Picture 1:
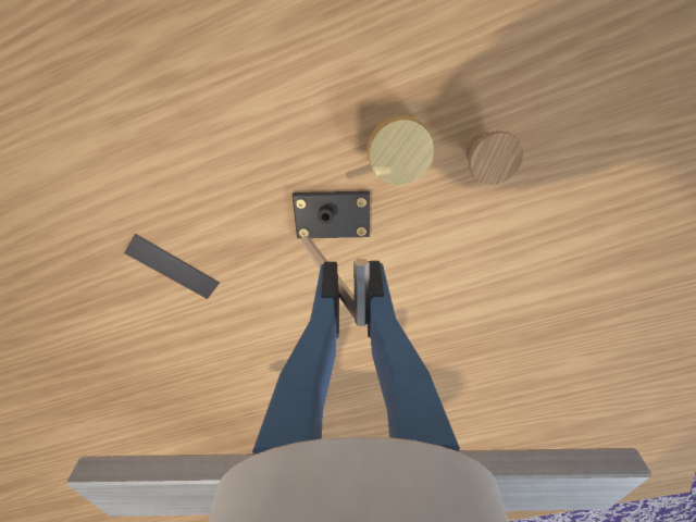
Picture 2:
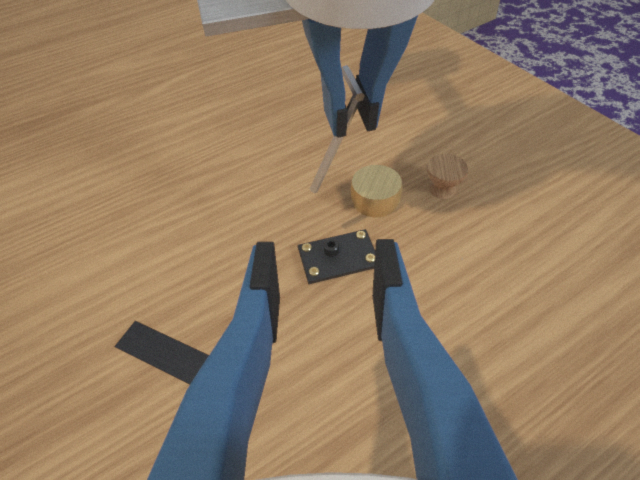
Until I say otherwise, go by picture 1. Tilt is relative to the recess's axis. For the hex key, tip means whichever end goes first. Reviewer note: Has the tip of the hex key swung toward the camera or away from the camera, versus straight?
The tip has swung 5° away from the camera.

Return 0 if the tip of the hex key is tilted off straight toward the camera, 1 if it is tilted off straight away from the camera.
1

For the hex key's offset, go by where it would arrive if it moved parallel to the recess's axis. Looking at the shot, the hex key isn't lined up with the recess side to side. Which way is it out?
Left

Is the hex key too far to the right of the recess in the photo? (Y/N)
N

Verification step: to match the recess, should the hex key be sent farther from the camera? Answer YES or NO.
YES

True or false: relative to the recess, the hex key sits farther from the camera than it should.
False

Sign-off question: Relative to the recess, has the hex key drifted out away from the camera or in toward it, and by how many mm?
In toward the camera, 5.7 mm

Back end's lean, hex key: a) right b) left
a
